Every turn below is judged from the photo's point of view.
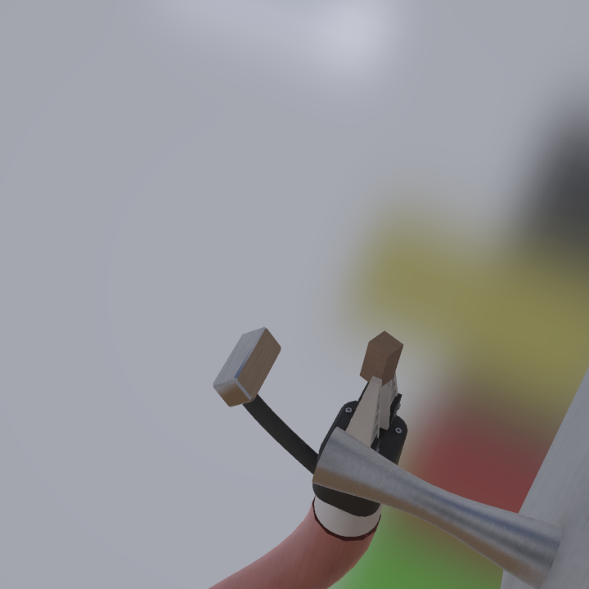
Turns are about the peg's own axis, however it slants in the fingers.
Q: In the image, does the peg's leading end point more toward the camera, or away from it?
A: Toward
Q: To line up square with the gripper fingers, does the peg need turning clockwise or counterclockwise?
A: Counterclockwise
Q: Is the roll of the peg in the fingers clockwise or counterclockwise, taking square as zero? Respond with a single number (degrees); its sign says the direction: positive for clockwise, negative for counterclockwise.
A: 20
